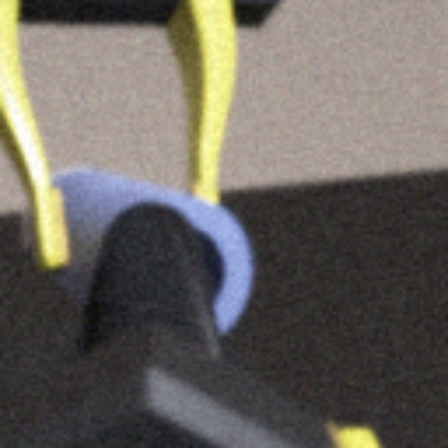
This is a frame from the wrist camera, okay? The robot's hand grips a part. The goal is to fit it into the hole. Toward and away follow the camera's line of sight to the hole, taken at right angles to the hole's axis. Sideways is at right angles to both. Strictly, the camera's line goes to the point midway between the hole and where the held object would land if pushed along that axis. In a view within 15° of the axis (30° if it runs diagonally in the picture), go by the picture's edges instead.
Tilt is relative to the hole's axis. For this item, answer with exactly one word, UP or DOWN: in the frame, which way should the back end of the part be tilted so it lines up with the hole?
UP

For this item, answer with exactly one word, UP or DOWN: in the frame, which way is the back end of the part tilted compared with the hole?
DOWN

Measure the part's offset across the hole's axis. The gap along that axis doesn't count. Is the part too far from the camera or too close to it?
Too close to the camera, by 9.8 mm.

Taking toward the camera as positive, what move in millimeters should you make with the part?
-9.8 mm

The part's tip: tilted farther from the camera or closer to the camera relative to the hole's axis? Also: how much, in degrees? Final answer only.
15 degrees farther

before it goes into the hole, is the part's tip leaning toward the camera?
no

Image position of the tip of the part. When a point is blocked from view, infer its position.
[151, 248]

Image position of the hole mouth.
[178, 276]

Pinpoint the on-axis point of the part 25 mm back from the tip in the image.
[150, 281]

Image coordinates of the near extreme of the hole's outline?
[134, 255]

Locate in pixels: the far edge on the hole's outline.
[219, 297]

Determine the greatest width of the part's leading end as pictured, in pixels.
91

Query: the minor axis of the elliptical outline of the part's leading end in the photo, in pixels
88

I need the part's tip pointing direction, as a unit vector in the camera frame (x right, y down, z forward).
[0.02, -0.35, 0.94]

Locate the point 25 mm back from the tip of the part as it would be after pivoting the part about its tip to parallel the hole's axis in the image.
[198, 270]

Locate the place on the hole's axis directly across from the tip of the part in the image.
[185, 280]

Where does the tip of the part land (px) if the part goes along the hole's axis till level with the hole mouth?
[143, 245]
